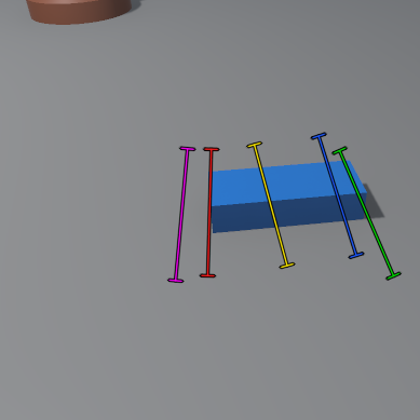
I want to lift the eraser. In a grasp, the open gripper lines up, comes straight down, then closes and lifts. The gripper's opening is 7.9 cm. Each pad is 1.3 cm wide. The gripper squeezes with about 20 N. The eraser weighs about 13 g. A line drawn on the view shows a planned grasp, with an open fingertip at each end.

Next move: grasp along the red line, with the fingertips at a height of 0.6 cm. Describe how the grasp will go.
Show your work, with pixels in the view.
Open fingertips: (211, 149) and (207, 275)
Way in: clear.
The fingers overlap it by 0.7 cm from their tips.
Width at the pads: 2.2 cm
Once gripped, the pads press on it head-on.
Weight: about 13 g
Center of mass: (284, 195), 2.7 cm horizontally from the middle of where it's gripped
The pads can hold that.
Answer: It's held firmly, and lifts cleanly.
